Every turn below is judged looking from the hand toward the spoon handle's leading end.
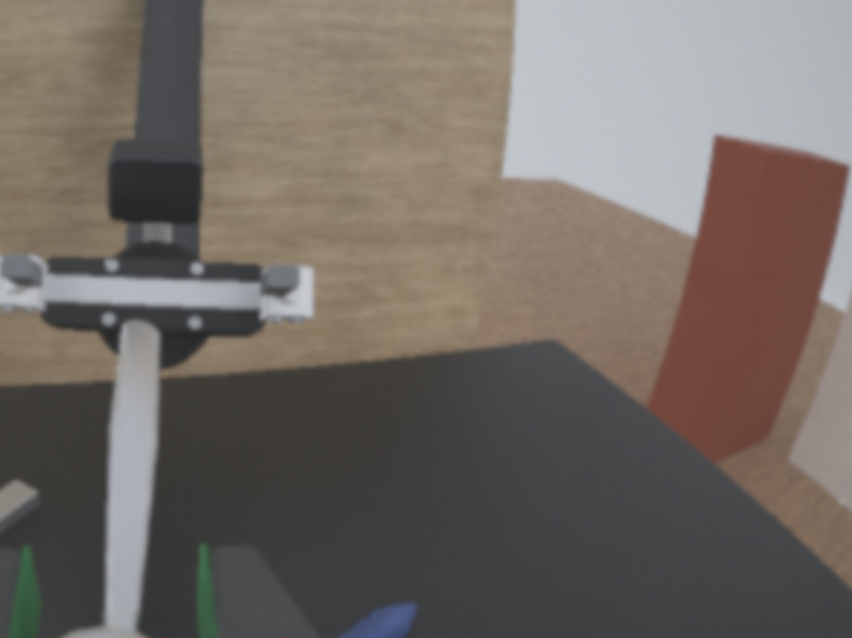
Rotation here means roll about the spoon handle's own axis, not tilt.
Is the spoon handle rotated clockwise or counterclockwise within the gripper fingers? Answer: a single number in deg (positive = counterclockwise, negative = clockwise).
-18.2
